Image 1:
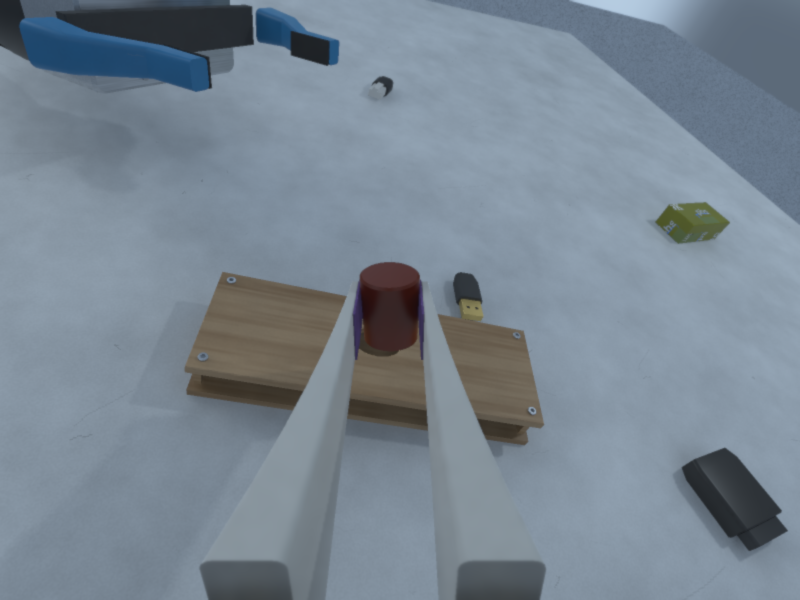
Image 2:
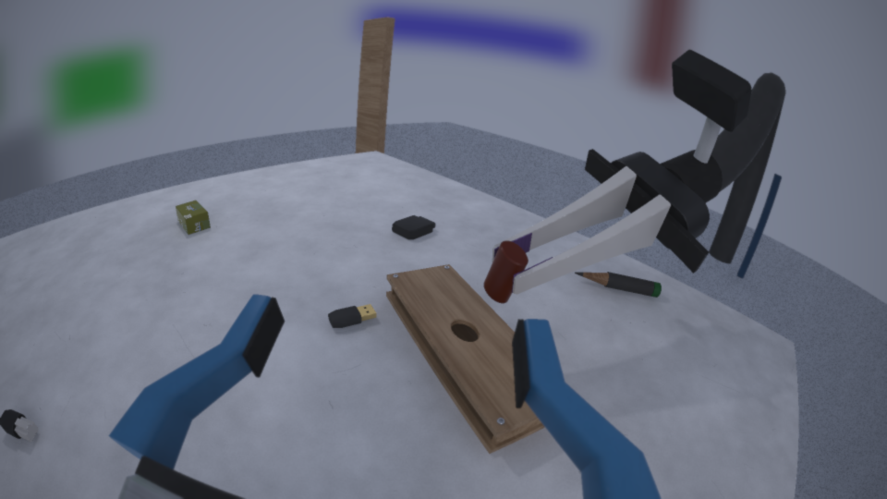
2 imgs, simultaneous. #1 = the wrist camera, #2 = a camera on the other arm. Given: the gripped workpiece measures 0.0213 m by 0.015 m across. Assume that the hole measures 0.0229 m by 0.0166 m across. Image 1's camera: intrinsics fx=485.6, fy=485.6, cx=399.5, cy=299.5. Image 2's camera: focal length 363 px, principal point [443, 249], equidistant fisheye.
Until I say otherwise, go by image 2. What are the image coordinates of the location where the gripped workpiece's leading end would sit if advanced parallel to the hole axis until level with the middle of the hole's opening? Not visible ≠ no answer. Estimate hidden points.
[488, 323]
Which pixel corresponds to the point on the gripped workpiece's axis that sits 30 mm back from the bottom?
[512, 257]
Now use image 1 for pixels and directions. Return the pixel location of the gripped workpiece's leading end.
[390, 337]
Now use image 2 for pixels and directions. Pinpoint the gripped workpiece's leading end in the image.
[495, 291]
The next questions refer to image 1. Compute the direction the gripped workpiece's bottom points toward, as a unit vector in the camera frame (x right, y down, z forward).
[0.00, 0.70, 0.72]
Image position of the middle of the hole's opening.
[377, 341]
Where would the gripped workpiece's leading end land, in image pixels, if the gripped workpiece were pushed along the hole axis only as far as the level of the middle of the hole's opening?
[376, 374]
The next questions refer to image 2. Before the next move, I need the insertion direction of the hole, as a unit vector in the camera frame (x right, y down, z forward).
[-0.11, 0.88, 0.46]
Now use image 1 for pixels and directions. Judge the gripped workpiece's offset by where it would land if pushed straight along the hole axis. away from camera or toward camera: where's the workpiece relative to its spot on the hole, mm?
toward camera, 18.0 mm
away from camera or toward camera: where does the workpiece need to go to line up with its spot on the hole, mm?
away from camera, 18.0 mm
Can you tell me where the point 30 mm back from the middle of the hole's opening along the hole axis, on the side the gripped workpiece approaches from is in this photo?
[393, 297]
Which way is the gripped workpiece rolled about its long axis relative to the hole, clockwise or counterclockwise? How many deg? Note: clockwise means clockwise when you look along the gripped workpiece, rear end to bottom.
counterclockwise, 1°
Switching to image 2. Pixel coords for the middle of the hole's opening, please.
[465, 329]
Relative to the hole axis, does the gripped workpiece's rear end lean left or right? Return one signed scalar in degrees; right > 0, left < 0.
10
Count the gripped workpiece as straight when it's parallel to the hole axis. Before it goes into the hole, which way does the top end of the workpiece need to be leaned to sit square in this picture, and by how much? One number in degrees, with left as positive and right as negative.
10°
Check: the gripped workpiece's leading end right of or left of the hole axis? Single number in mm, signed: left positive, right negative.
-14.3
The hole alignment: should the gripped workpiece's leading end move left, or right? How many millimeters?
left, 14.3 mm
